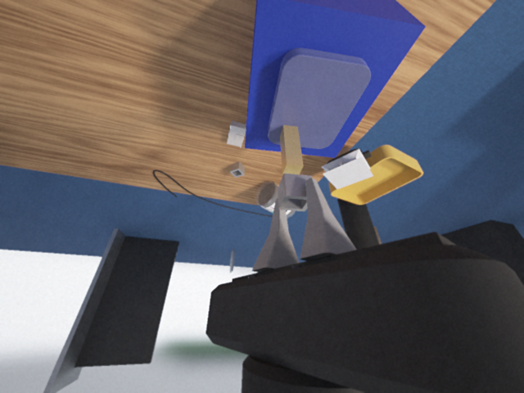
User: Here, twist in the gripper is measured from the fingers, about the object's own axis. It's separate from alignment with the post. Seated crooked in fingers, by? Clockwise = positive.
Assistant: -28°

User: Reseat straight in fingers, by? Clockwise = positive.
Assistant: +28°

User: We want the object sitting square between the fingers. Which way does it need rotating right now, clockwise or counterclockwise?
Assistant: It needs rotating clockwise, by 28°.
